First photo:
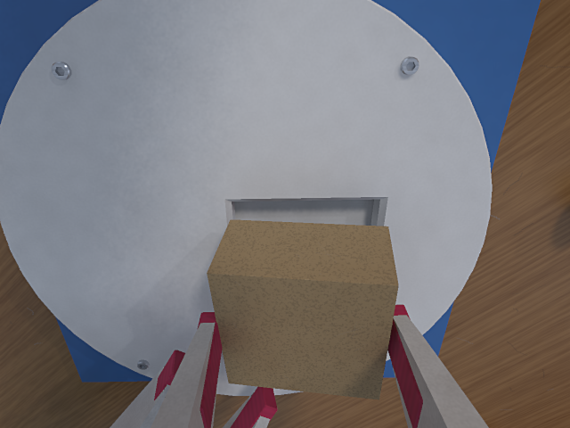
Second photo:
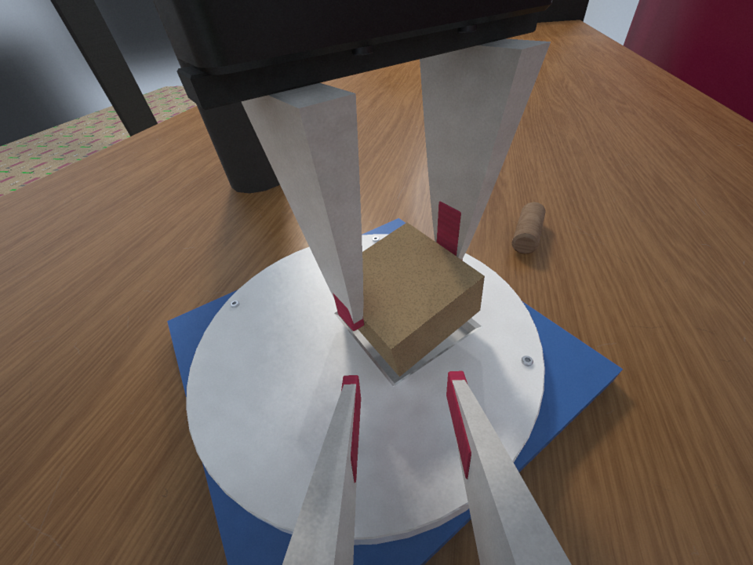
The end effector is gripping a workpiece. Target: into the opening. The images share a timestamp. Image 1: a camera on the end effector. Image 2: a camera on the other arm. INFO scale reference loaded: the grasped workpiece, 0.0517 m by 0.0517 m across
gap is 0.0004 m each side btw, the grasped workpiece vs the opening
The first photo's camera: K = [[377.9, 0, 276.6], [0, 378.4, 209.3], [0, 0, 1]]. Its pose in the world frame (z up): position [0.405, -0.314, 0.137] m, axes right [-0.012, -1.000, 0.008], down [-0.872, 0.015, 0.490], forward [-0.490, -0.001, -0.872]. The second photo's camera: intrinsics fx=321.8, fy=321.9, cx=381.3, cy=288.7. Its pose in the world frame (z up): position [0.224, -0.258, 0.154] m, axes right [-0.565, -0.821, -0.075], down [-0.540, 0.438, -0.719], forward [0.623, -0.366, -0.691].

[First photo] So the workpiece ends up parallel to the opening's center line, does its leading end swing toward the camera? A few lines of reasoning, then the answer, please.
Leading end at (307, 281)
20 mm back along its center line: (302, 324)
If it were straight, that would be at (312, 322)
The difference has a component of 2.0 px away from the camera
At about 2.27 px/mm, that's 2.0 / 2.27 = 0.9 mm
Its tail end leans asin(0.9 / 20) = 3° that way, so its leading end points toward the camera
Answer: No
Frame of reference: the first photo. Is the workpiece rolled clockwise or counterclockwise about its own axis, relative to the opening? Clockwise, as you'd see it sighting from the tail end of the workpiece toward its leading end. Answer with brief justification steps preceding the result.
Across its leading end, its midline runs from (238, 276) to (380, 286)
Matched to the opening, that would run from (238, 275) to (380, 287)
So it's rolled about 2° counterclockwise
Answer: Counterclockwise
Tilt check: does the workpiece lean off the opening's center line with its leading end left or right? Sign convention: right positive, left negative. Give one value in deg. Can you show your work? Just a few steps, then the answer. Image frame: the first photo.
Leading end at (307, 281)
20 mm back along its center line: (302, 324)
If it were straight, that would be at (312, 322)
The difference has a component of 10.0 px left
At about 3.14 px/mm, that's 10.0 / 3.14 = 3.2 mm
Its tail end leans asin(3.2 / 20) = 9° that way, so its leading end points right
Answer: 9
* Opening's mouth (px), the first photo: (304, 263)
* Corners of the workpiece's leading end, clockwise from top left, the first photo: (230, 219), (388, 226), (373, 334), (244, 323)
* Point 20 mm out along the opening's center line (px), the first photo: (308, 300)
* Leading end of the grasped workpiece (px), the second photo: (406, 309)
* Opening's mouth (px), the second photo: (404, 319)
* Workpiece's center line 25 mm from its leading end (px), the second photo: (400, 278)
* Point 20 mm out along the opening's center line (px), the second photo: (403, 293)
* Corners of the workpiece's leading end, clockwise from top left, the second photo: (339, 308), (411, 257), (480, 310), (399, 377)
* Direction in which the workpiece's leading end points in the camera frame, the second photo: [0.17, 0.61, 0.78]
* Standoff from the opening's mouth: 8.8 mm
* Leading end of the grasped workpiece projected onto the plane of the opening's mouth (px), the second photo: (406, 320)
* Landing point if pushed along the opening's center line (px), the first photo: (305, 266)
